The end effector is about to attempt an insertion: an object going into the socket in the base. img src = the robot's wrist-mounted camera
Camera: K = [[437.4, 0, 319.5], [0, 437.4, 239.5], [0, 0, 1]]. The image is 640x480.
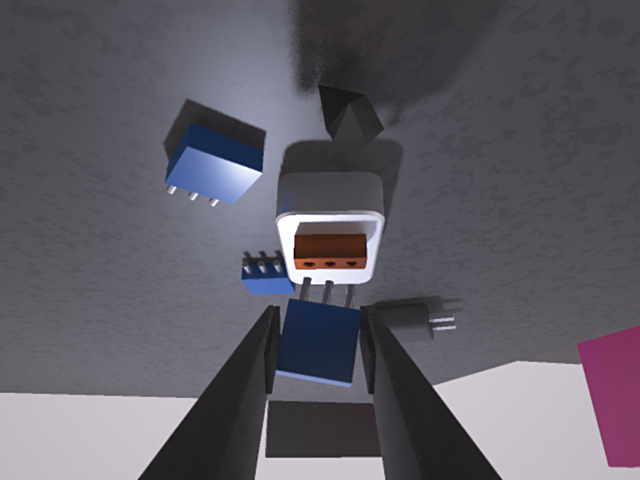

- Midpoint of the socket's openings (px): (330, 264)
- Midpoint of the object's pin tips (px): (329, 281)
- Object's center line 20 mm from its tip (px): (320, 336)
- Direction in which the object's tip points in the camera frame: [0.17, -0.89, 0.43]
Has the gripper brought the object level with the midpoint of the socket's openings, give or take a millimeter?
No
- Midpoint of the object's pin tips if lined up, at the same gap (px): (330, 286)
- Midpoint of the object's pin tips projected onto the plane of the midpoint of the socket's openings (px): (329, 259)
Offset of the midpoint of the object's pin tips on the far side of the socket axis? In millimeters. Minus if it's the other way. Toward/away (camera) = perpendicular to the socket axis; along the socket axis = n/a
-4.6
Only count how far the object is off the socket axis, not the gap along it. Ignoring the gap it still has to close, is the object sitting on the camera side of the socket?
Yes
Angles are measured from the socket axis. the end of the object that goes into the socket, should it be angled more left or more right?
left
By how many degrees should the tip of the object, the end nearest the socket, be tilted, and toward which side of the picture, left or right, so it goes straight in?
9.8° to the left
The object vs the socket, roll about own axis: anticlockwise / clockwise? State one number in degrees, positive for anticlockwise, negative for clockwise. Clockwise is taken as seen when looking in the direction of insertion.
-1.4
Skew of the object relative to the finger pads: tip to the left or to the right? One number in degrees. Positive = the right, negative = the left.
9.8
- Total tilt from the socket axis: 9.8°
